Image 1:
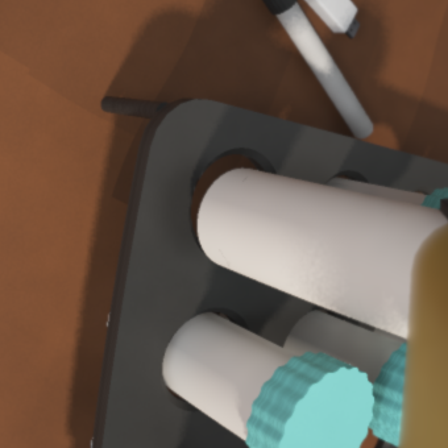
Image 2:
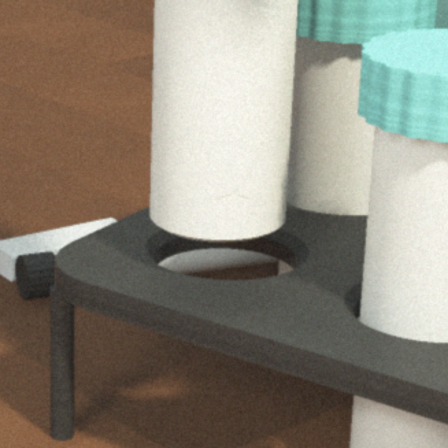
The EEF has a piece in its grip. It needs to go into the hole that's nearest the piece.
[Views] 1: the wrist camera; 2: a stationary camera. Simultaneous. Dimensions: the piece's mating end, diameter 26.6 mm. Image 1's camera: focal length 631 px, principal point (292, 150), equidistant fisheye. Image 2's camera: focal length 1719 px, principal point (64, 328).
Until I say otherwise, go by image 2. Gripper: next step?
Shift the piece 2.1 mm right and 7.1 mm farther from the camera. Then slide it straight in.
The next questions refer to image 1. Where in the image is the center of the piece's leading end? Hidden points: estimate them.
(236, 217)
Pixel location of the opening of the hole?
(237, 206)
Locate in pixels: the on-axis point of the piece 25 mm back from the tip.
(302, 238)
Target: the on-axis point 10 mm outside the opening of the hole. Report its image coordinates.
(260, 212)
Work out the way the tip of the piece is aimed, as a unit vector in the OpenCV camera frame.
[-0.69, -0.12, 0.72]
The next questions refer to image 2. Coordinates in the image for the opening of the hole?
(226, 248)
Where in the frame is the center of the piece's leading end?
(217, 220)
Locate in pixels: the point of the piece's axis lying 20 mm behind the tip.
(221, 122)
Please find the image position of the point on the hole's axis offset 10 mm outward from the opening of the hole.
(228, 202)
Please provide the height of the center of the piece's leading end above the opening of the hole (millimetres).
8.8
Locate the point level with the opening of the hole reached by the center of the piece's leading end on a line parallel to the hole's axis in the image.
(215, 261)
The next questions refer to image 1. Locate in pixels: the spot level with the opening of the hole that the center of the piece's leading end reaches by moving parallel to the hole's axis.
(216, 211)
